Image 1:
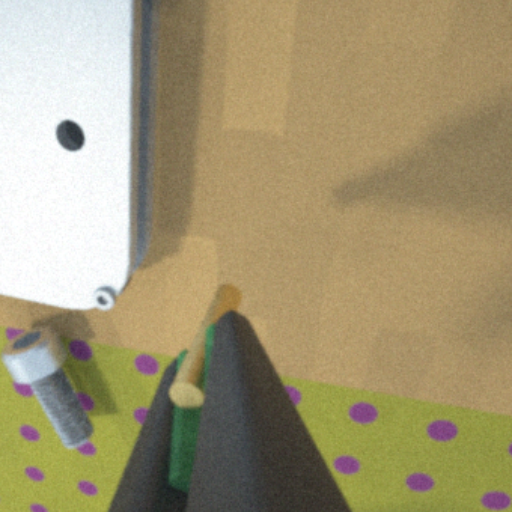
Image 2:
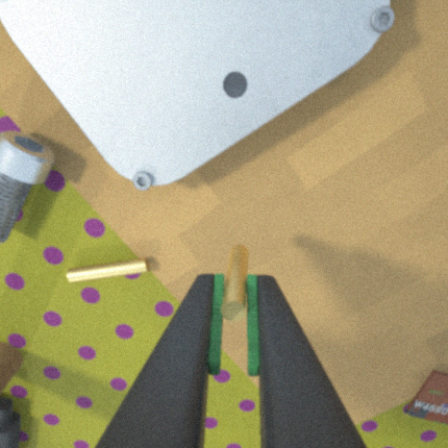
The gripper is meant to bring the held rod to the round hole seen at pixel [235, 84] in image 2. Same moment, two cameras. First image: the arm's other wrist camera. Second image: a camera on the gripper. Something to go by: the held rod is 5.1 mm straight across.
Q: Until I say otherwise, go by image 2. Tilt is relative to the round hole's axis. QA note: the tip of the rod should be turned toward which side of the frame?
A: Left

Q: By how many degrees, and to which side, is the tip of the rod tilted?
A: 3° to the right

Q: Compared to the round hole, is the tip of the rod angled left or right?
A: Right.

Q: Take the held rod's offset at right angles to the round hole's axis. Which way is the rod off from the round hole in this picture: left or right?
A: right

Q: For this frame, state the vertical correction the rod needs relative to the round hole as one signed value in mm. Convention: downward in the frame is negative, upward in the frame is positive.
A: +41.9 mm

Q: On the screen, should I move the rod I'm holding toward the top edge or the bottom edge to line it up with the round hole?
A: top
